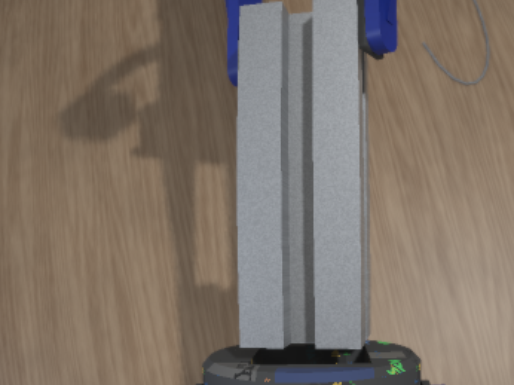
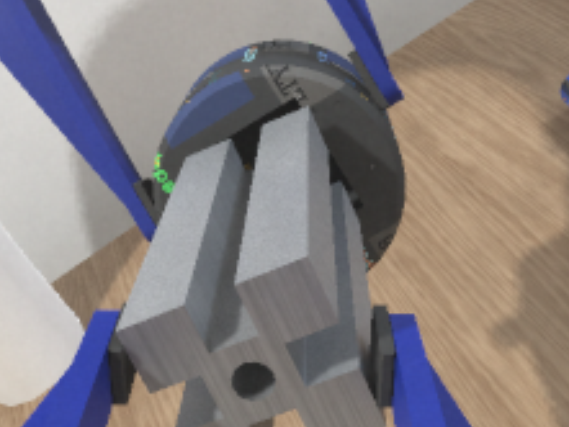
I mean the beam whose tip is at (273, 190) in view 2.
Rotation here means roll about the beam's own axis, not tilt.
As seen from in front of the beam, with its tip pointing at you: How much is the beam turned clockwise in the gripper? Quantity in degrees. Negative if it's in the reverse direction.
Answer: 24

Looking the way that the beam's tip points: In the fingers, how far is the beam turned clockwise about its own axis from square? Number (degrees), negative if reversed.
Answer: -24

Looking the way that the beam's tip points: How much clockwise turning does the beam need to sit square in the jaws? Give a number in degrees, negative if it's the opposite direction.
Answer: 24

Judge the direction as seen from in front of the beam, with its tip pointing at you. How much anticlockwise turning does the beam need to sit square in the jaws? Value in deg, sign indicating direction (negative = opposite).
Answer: 24
